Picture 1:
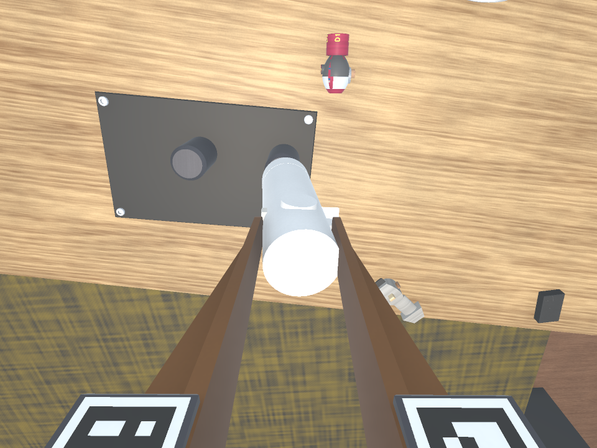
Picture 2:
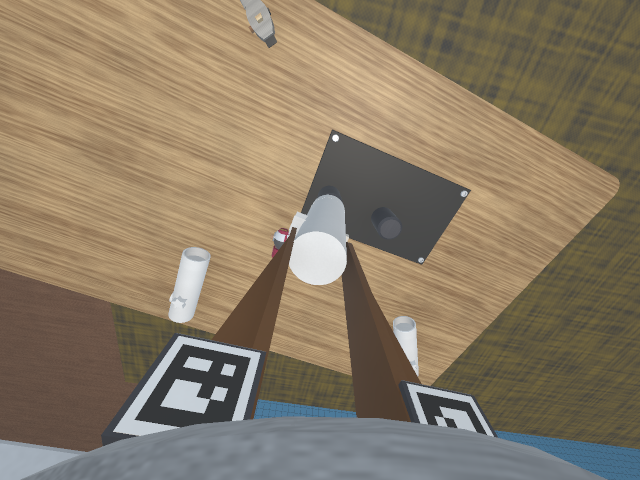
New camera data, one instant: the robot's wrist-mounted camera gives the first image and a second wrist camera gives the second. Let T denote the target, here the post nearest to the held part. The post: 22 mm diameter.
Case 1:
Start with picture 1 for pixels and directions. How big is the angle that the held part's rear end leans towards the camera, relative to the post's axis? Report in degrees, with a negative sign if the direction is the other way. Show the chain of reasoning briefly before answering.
If it were straight, the held part would be seen about 17° from end-on
It's seen about 19° from end-on
Its rear end leans 19 - 17 = 2° further from the camera, so its leading end points nearer to the camera
So: -2
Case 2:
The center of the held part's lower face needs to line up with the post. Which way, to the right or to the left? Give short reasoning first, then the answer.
Leading end at (285, 180), post at (281, 171)
Gap along the axis ≈ 17.1 mm
Pushed straight on, it lands at (286, 171)
Its miss has a component of 4.5 px to the right
Scale that way ≈ 1.63 px/mm
Offset = 4.5 / 1.63 = 2.8 mm
So: Left
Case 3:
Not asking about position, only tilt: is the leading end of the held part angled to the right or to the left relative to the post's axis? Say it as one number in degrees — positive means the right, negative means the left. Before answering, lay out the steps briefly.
Leading end at (285, 180)
50 mm back along its center line: (293, 217)
If it were straight, that would be at (281, 214)
The difference has a component of 12.2 px to the right
At about 2.34 px/mm, that's 12.2 / 2.34 = 5.2 mm
Its rear end leans asin(5.2 / 50) = 6° that way, so its leading end points to the left
So: -6
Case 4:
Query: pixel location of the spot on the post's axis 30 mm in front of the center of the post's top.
(279, 187)
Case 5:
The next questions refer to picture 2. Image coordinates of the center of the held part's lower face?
(327, 211)
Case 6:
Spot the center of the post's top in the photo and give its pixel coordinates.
(330, 206)
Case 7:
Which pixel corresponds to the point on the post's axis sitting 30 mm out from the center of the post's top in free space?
(332, 217)
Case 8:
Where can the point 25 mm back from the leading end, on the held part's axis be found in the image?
(325, 220)
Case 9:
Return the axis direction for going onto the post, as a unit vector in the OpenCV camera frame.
[0.00, -0.41, 0.91]
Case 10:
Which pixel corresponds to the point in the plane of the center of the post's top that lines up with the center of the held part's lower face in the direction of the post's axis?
(327, 205)
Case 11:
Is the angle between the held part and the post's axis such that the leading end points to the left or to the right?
Right
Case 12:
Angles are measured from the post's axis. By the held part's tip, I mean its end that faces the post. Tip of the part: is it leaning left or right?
Right.
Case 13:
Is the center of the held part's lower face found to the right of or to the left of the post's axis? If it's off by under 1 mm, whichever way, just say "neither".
Left
